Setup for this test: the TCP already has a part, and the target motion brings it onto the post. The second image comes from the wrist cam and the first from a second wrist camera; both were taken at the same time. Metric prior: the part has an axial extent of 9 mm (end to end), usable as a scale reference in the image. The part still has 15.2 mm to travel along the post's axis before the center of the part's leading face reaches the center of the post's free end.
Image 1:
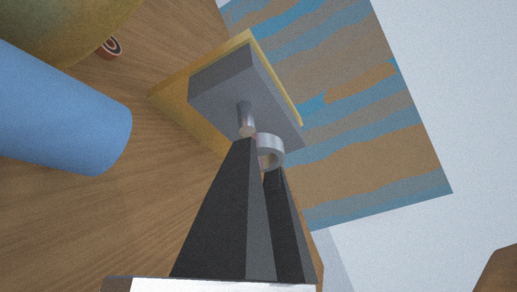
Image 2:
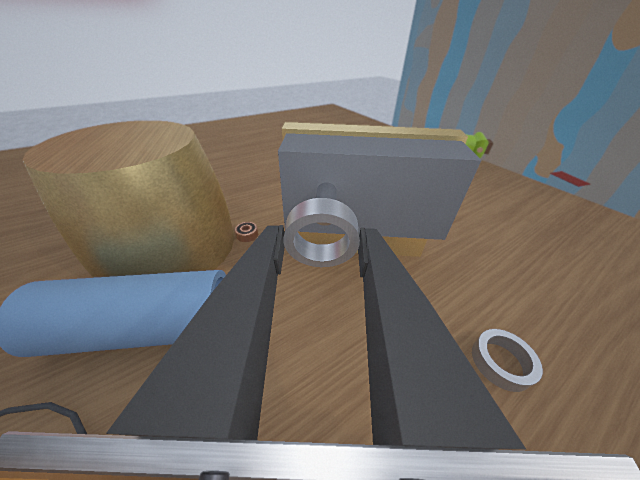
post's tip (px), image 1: [247, 131]
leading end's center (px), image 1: [258, 147]
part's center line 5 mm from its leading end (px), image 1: [259, 154]
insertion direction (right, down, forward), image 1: [-0.12, -0.79, 0.60]
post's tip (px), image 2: [324, 216]
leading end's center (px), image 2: [322, 226]
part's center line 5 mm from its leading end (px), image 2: [321, 235]
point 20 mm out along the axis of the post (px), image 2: [322, 246]
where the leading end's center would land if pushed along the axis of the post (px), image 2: [323, 205]
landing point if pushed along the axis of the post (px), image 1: [255, 127]
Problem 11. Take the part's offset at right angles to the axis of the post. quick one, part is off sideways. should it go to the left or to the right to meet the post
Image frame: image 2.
to the right
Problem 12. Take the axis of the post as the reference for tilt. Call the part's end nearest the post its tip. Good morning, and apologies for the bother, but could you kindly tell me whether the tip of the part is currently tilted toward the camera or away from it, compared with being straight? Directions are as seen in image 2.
Toward
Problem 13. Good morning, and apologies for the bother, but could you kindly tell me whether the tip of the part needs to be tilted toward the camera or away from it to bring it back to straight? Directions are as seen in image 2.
Away
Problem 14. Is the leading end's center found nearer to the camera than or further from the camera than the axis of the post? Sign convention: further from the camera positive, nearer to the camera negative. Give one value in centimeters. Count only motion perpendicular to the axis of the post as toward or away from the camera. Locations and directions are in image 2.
-0.59
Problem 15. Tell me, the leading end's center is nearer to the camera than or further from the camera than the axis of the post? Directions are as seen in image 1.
nearer
